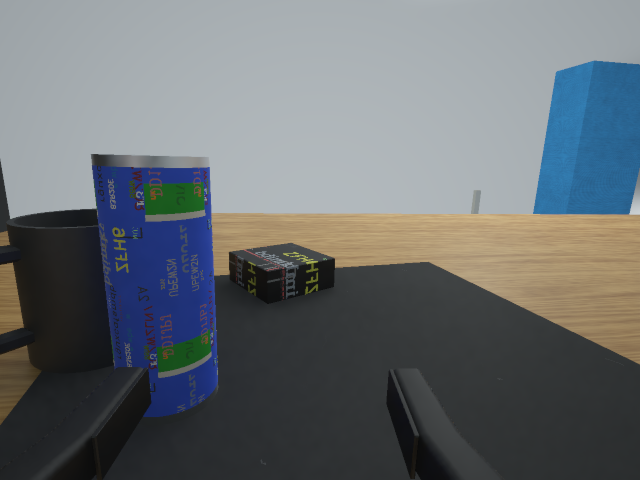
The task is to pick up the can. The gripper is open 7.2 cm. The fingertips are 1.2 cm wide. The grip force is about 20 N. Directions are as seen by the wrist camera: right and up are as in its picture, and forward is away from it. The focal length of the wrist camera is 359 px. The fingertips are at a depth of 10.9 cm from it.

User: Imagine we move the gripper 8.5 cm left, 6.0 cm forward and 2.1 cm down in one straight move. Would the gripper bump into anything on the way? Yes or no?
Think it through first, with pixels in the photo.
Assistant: Path of the gripper's tip: (270, 385) to (107, 378)
Height above the table: 6.7 cm to 3.1 cm
Nothing is in the way.
Answer: No
